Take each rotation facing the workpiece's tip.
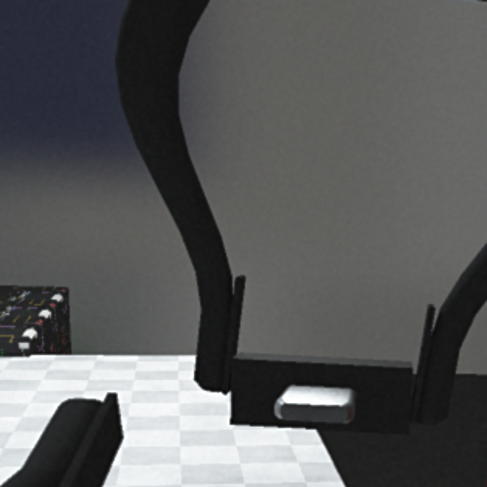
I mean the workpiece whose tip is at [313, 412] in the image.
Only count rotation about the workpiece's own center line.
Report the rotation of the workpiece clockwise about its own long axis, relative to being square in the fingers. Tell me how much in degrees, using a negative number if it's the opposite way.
-5.7
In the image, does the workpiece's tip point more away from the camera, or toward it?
Toward
